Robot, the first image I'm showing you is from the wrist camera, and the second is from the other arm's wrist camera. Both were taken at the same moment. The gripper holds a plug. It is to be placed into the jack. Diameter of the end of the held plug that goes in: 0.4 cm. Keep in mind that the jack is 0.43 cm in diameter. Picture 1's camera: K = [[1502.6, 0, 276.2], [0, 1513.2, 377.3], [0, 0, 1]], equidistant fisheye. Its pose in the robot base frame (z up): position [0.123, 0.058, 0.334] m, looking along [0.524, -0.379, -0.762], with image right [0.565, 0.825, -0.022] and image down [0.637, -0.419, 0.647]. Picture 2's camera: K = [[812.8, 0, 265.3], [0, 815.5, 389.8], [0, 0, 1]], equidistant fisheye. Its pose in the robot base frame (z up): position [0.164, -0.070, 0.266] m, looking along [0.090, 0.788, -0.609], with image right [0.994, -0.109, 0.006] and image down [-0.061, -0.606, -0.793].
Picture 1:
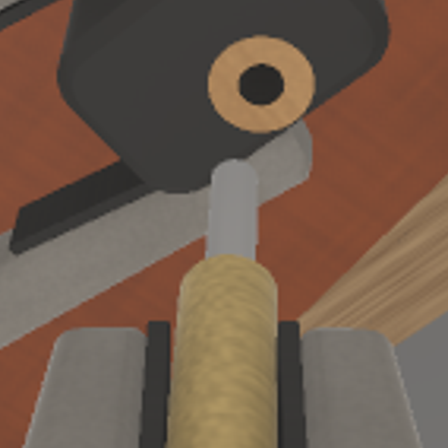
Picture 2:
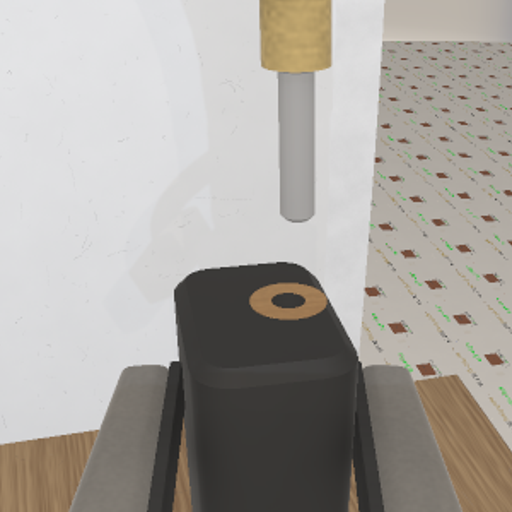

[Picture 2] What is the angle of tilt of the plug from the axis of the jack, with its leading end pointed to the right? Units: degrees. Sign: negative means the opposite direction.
1
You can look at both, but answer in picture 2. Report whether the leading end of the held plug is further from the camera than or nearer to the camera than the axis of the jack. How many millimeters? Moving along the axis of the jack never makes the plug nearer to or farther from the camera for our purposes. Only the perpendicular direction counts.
Nearer, 3 mm
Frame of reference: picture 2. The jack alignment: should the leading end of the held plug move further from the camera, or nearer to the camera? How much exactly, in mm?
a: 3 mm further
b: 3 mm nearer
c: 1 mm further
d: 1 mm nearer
a
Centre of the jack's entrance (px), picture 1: (261,84)
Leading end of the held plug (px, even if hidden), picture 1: (234,176)
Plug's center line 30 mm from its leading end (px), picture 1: (223,395)
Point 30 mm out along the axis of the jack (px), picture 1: (267,264)
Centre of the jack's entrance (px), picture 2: (288,300)
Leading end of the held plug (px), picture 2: (297,217)
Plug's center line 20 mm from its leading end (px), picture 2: (296,46)
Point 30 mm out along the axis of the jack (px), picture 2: (288,62)
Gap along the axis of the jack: 13 mm
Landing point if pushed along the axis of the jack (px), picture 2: (297,313)
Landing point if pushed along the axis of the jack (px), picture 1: (234,108)
